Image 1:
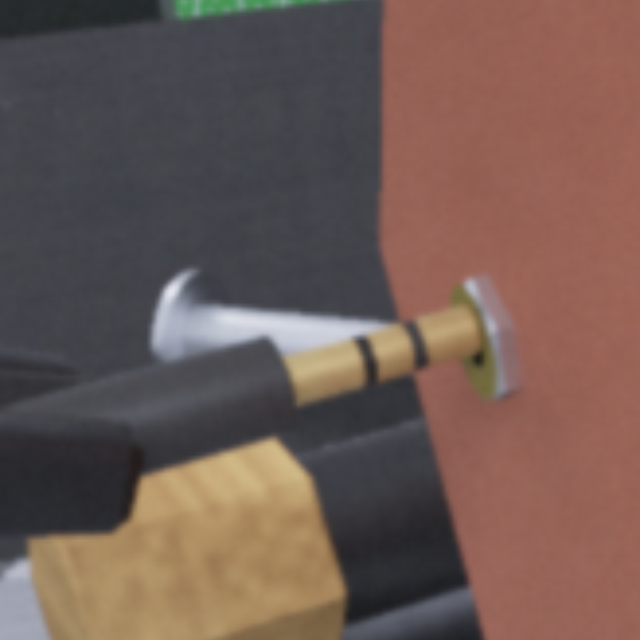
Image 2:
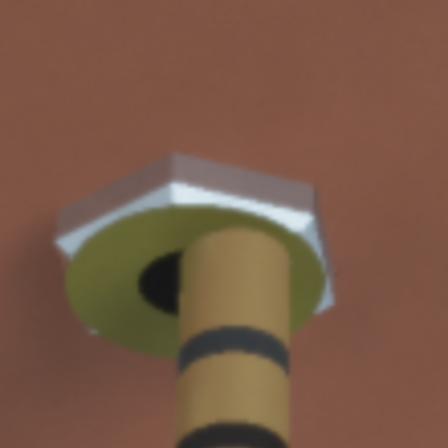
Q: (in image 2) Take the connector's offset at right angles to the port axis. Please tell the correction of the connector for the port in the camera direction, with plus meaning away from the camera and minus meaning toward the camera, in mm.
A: +2.1 mm
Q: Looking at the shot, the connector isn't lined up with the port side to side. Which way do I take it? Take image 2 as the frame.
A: Left
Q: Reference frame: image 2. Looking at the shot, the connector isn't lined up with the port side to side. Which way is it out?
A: Right
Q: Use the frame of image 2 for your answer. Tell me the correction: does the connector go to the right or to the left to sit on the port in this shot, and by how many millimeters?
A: To the left, 1.3 millimeters
